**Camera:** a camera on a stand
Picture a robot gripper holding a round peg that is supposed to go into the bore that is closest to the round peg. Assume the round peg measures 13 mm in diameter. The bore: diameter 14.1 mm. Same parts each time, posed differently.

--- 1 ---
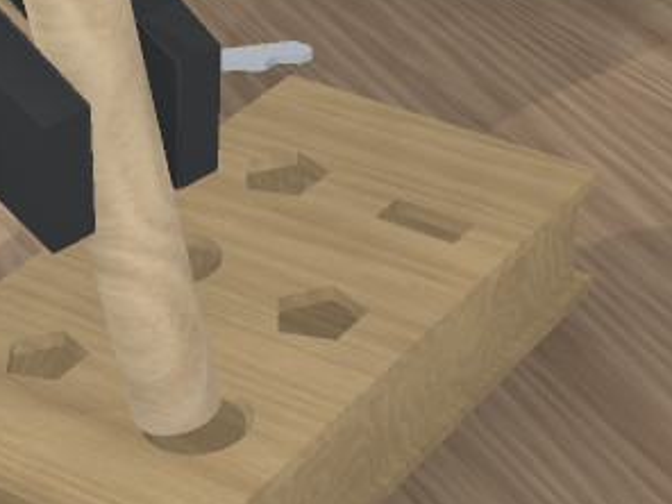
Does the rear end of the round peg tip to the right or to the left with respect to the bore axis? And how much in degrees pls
left, 7°
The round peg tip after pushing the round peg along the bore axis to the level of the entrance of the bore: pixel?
(177, 420)

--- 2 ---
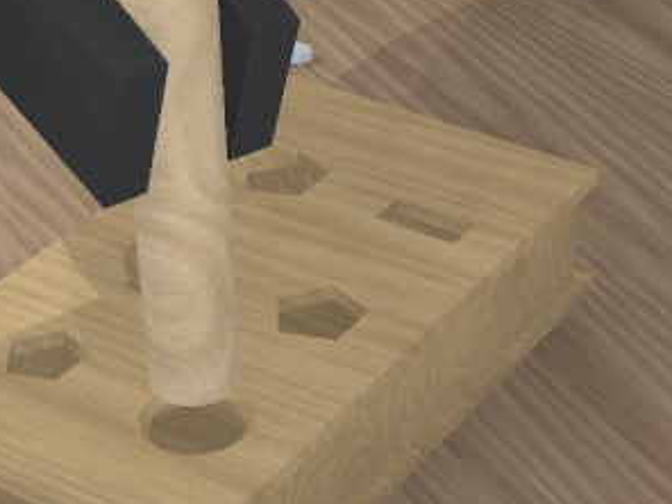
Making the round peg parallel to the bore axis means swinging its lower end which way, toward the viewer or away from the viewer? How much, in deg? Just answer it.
0°
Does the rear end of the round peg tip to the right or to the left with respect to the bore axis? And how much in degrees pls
0°
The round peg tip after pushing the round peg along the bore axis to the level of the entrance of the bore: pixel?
(196, 418)

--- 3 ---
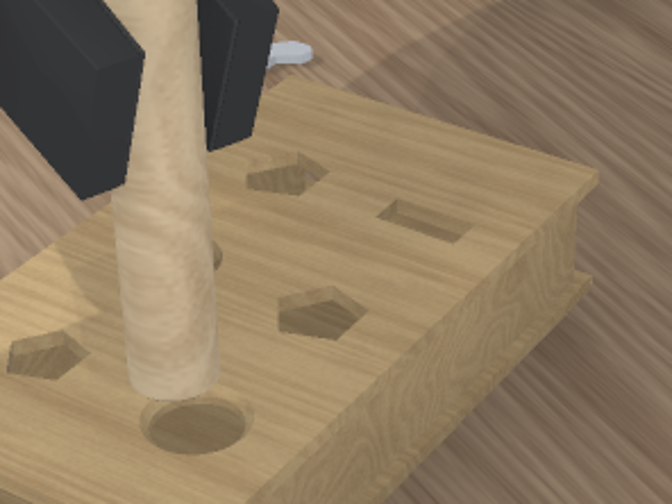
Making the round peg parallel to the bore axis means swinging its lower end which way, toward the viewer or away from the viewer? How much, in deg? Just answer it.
0°
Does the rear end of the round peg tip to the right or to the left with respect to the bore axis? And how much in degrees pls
0°
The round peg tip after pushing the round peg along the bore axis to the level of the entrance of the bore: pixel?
(178, 427)

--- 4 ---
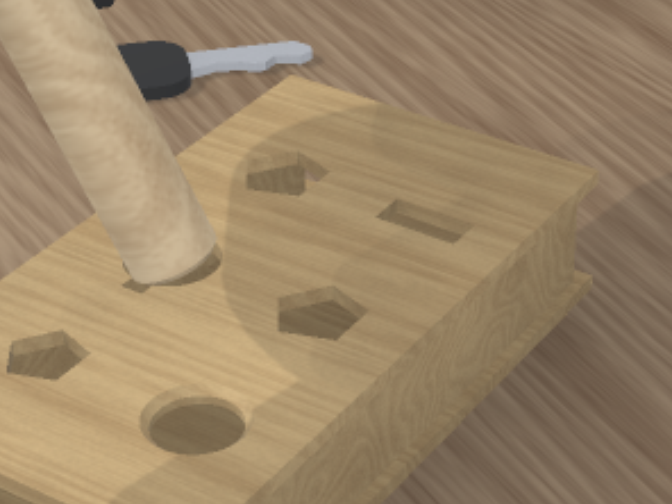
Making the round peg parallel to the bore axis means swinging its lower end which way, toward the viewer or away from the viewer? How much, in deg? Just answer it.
away, 9°
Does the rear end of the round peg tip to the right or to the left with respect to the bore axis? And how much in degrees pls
left, 22°
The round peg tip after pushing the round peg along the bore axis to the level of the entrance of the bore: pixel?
(188, 410)

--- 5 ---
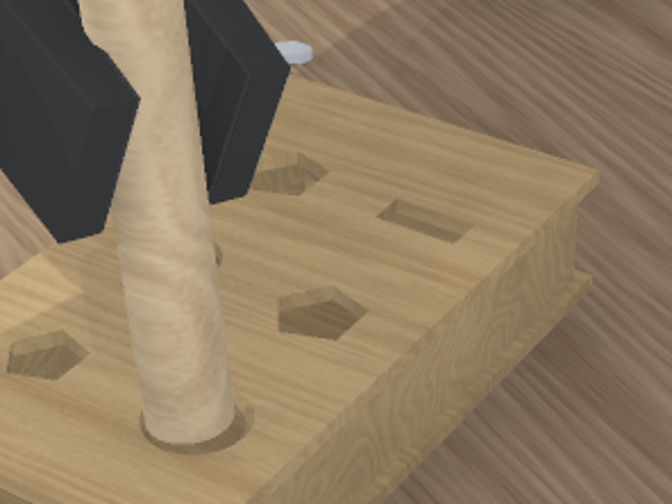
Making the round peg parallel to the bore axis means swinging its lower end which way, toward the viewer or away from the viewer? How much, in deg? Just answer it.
away, 1°
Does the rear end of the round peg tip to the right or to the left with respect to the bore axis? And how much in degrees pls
left, 3°
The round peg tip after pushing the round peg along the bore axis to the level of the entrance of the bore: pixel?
(190, 428)

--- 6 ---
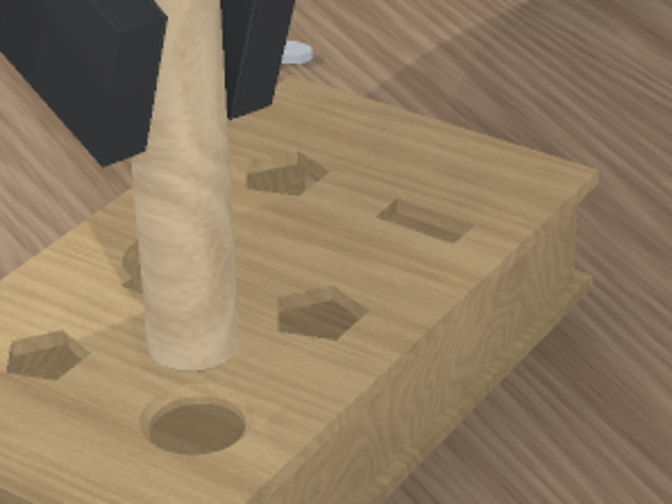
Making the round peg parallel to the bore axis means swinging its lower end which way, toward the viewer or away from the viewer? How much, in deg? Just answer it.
0°
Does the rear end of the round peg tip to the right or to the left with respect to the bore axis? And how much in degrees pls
0°
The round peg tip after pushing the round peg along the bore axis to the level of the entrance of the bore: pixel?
(198, 418)

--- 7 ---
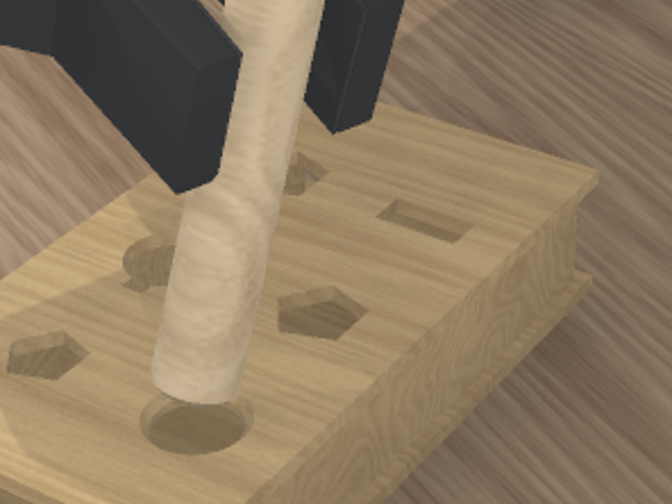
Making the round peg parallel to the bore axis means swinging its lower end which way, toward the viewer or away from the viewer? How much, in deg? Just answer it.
away, 10°
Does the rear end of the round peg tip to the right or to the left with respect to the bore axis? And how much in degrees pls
right, 14°
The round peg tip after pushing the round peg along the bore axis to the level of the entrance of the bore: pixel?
(195, 417)

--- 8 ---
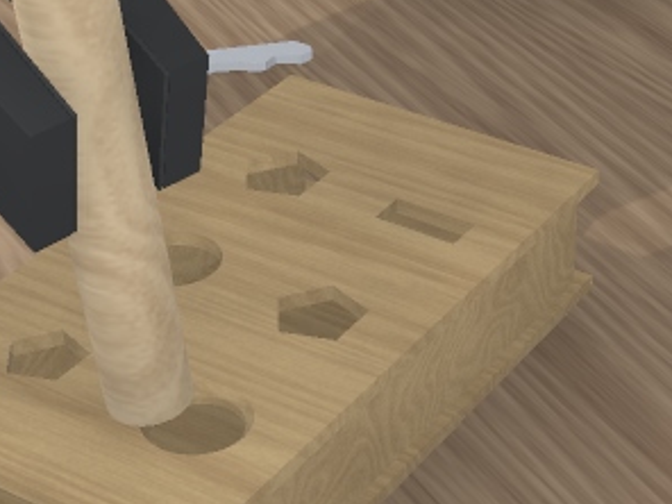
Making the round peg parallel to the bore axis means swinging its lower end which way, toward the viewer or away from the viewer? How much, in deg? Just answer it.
toward, 3°
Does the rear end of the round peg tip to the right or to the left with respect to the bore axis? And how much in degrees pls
left, 5°
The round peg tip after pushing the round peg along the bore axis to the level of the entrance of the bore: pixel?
(151, 405)
